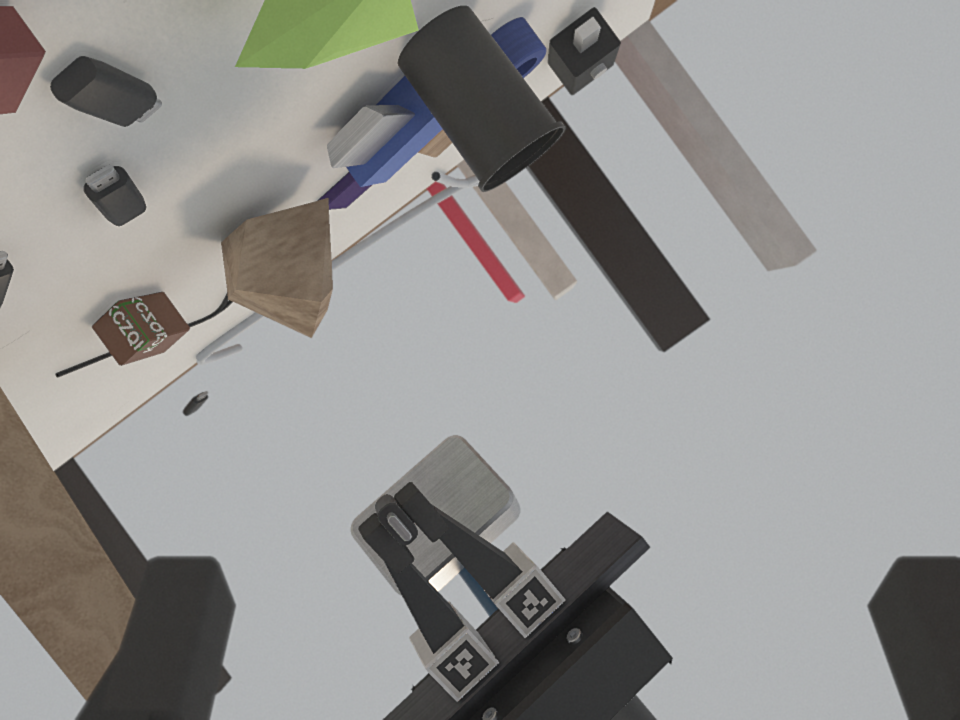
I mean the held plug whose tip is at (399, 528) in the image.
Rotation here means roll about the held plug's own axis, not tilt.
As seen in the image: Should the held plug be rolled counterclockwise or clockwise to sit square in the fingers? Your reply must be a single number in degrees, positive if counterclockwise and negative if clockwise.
0.0
